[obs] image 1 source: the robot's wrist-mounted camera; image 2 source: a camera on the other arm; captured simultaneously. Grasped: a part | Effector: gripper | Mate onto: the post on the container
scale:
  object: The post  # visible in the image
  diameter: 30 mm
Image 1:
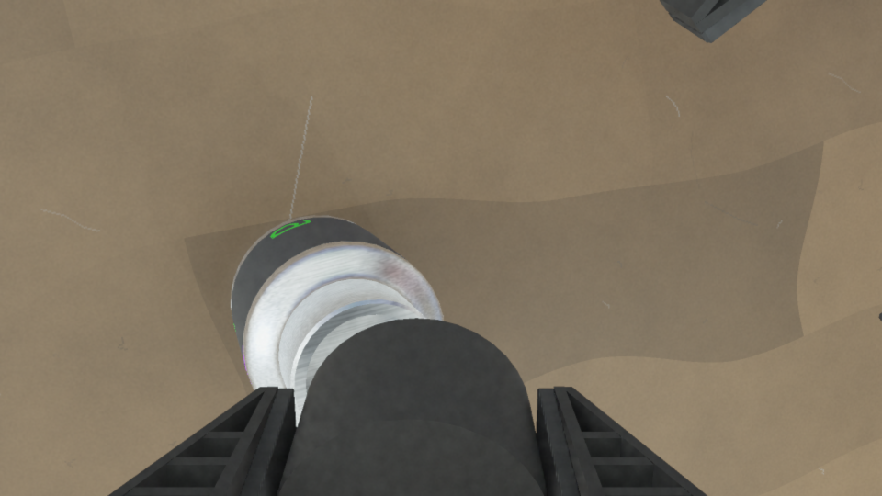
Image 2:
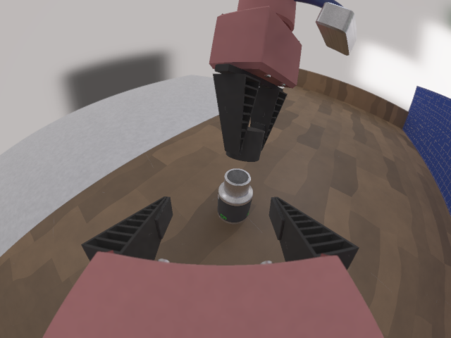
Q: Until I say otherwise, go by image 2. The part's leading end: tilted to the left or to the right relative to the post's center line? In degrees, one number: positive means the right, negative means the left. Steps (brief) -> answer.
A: Leading end at (242, 156)
20 mm back along its center line: (245, 137)
If it were straight, that would be at (244, 139)
The difference has a component of 0.9 px to the right
At about 1.02 px/mm, that's 0.9 / 1.02 = 0.9 mm
Its rear end leans asin(0.9 / 20) = 3° that way, so its leading end points to the left
Answer: -3
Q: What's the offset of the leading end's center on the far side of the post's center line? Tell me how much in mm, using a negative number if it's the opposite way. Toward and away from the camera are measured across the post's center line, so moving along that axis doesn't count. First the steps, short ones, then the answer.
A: Image 2: leading end at (242, 156), post at (237, 176)
Image 1: leading end at (417, 421), post at (372, 379)
Let g be the gap along the axis, d the offset away from image 2's camera, and s the offset to the right in image 2
s ≈ 2.2 mm
In image 2 it looks 20.9 mm out along the axis: 0.76 g + 0.65 d = 20.9
In image 1 it looks 2.0 mm across the axis (right is positive): -1.0 d - 0.06 s = 2.0
Solving: g = 29.3 mm, d = -2.1 mm
Answer: -2.1
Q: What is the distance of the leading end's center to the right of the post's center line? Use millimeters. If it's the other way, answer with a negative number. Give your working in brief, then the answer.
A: Leading end at (242, 156), post at (237, 176)
Gap along the axis ≈ 29.3 mm
Pushed straight on, it lands at (239, 177)
Its miss has a component of 2.0 px to the right
Scale that way ≈ 0.89 px/mm
Offset = 2.0 / 0.89 = 2.2 mm
Answer: 2.2
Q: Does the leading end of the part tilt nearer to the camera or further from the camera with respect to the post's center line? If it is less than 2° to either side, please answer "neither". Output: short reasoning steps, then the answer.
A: Leading end at (242, 156)
20 mm back along its center line: (245, 137)
If it were straight, that would be at (244, 139)
The difference has a component of 3.1 px further from the camera
At about 0.48 px/mm, that's 3.1 / 0.48 = 6.5 mm
Its rear end leans asin(6.5 / 20) = 19° that way, so its leading end points nearer to the camera
Answer: nearer
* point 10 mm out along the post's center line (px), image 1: (385, 397)
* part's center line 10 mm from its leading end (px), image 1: (415, 457)
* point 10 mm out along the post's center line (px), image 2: (238, 169)
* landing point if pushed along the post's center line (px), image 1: (375, 363)
